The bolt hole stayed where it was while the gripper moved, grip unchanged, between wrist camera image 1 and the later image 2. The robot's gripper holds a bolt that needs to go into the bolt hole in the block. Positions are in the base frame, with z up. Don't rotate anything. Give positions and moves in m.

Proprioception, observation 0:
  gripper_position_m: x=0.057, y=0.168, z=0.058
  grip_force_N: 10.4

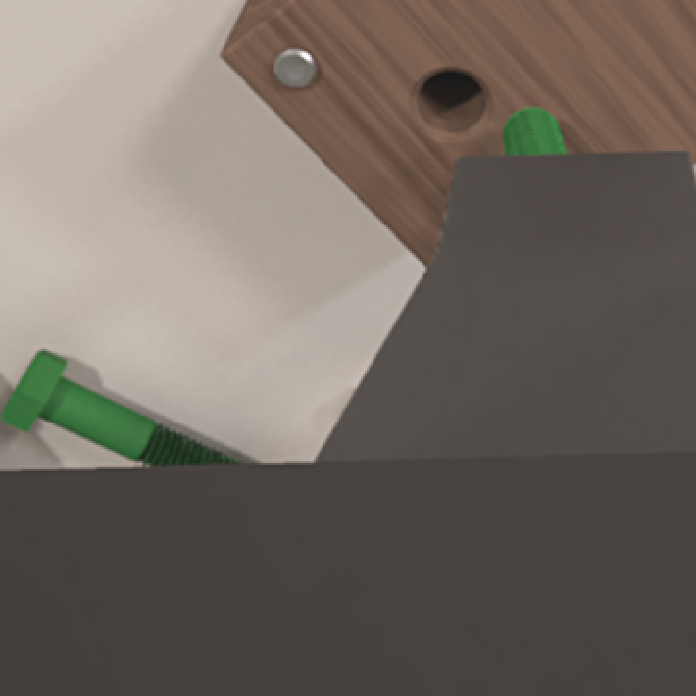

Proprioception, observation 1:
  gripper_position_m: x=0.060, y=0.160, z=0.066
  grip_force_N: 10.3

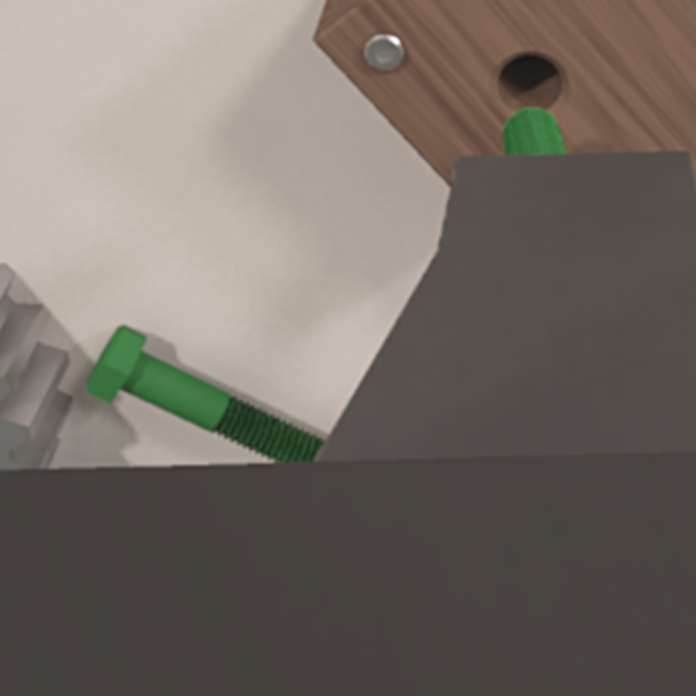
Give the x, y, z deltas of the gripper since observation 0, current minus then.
x=0.003, y=-0.008, z=0.008
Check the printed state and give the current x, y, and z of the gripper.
x=0.060, y=0.160, z=0.066
